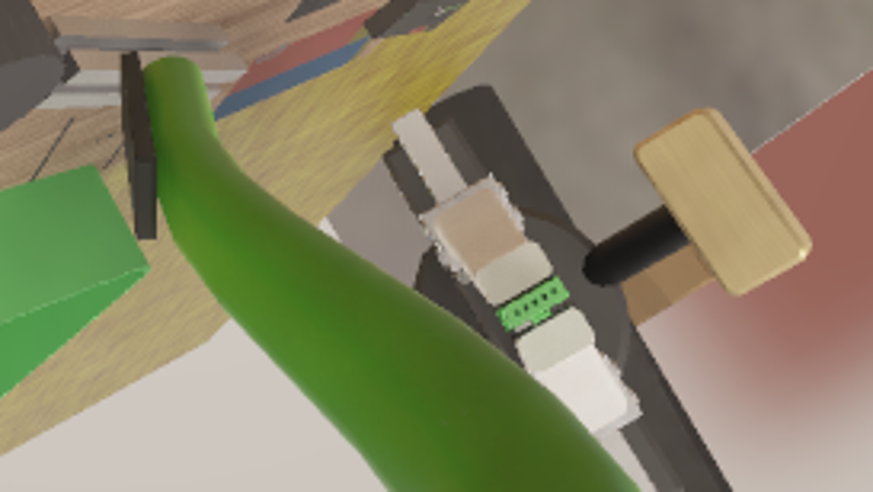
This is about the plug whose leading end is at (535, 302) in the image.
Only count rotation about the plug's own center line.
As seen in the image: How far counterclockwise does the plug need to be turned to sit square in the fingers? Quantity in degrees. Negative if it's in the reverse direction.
0
